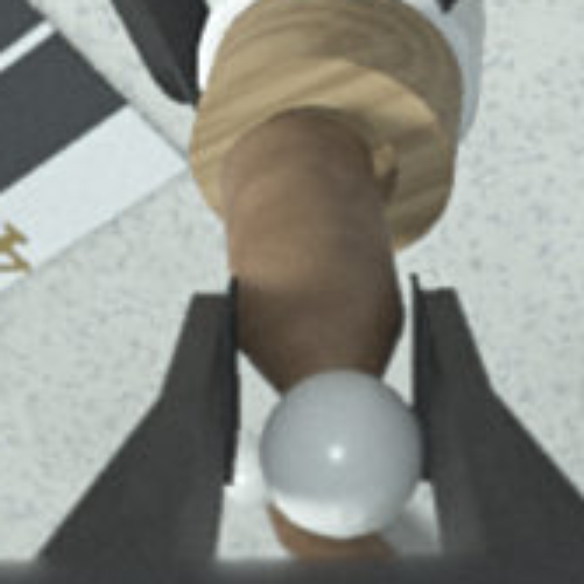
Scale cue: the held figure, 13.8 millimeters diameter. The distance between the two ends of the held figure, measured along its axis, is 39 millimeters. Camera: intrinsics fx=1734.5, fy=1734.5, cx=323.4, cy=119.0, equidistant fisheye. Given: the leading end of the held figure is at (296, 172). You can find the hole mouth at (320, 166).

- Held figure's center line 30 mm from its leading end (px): (336, 421)
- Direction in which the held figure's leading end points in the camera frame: [-0.11, -0.61, 0.79]
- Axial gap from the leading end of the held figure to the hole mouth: 3.0 mm
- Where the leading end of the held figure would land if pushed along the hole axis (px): (301, 151)
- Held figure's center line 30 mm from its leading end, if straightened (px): (240, 423)
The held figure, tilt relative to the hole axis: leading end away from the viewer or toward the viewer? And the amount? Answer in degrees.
Away, 3°
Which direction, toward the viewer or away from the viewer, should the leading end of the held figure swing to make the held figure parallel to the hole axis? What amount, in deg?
Toward, 3°
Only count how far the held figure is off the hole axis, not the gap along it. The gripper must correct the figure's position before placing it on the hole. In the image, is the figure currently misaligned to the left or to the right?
To the left
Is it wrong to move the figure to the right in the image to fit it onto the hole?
No
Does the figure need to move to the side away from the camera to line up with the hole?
Yes
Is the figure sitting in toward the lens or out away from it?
in
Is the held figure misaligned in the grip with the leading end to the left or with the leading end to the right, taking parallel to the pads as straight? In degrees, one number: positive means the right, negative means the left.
-6
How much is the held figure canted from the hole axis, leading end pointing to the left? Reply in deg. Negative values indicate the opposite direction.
14
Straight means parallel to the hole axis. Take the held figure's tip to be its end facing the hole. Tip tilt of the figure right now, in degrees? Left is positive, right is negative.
+14°
